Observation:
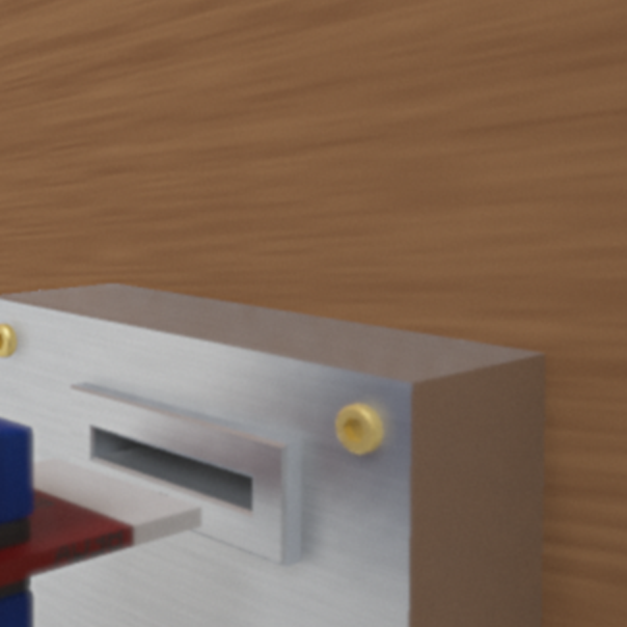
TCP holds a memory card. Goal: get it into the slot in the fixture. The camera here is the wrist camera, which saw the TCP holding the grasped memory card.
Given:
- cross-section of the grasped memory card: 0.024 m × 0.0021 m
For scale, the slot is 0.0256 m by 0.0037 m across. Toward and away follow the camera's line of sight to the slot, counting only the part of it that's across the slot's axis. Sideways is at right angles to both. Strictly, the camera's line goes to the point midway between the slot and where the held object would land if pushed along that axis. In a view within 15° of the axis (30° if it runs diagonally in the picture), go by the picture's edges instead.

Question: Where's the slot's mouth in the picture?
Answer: (165, 467)

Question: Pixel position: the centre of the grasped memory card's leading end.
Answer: (124, 489)

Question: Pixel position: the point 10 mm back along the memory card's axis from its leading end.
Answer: (57, 506)

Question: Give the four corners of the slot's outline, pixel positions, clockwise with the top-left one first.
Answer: (92, 428), (250, 478), (249, 512), (91, 457)

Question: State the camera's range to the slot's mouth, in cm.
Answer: 14.1 cm

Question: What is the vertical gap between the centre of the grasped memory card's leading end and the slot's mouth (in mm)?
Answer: 5.9

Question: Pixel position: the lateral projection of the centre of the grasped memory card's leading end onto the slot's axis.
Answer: (127, 476)

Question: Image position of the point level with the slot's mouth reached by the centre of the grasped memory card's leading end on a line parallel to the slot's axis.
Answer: (161, 480)

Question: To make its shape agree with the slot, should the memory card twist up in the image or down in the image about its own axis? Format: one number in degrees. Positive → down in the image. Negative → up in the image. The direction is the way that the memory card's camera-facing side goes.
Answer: +1

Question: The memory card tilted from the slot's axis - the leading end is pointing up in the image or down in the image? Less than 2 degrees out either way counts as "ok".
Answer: ok

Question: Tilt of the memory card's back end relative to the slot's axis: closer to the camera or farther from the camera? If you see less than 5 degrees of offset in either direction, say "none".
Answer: none

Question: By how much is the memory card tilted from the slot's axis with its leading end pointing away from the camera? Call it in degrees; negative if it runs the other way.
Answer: 0
